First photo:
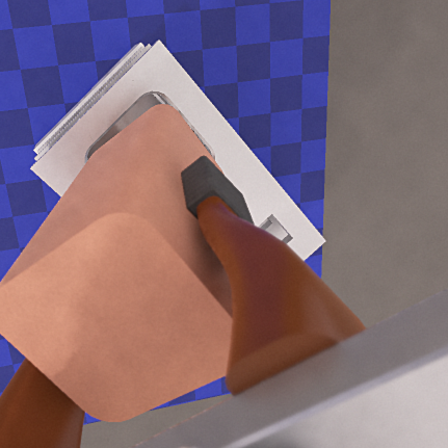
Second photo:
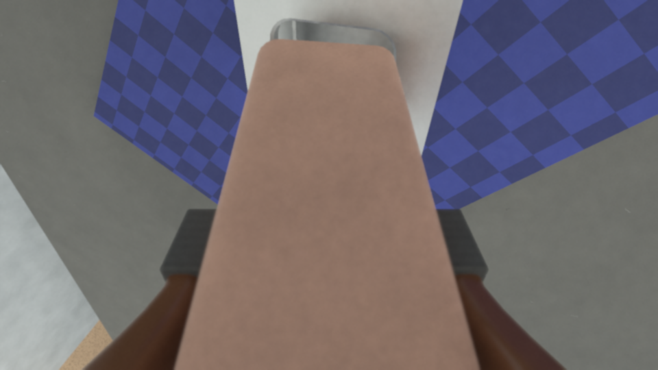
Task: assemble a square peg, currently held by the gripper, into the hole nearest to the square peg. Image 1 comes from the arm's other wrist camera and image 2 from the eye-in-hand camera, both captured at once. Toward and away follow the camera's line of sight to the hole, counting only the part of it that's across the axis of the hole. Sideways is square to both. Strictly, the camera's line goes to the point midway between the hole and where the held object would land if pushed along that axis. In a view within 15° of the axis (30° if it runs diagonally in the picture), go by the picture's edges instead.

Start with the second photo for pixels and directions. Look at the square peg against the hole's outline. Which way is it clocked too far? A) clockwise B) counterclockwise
A

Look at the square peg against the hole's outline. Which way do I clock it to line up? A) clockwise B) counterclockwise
B
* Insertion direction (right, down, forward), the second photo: [0.30, -0.65, 0.70]

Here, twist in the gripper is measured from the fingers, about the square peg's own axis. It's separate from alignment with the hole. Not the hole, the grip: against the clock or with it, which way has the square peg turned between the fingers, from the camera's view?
with
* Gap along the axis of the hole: 13.6 mm
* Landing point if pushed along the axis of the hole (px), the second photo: [335, 85]
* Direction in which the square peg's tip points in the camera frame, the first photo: [0.12, -0.43, 0.89]
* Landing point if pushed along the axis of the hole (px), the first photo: [149, 165]
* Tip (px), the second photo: [323, 103]
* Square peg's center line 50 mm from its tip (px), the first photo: [140, 235]
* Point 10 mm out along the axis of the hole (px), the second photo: [321, 100]
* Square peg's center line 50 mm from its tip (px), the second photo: [323, 231]

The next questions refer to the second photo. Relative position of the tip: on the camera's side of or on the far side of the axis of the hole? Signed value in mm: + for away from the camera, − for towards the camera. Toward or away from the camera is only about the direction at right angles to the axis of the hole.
-1.9

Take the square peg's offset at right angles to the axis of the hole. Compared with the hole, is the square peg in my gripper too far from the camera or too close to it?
It's too close to the camera.

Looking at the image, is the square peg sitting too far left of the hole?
No

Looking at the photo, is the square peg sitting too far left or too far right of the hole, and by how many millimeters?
Too far right, 1.3 mm

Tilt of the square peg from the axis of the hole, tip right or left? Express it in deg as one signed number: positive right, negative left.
-18

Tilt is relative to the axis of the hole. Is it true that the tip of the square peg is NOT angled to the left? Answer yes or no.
no
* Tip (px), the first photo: [156, 172]
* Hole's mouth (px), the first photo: [151, 159]
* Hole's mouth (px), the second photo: [329, 87]
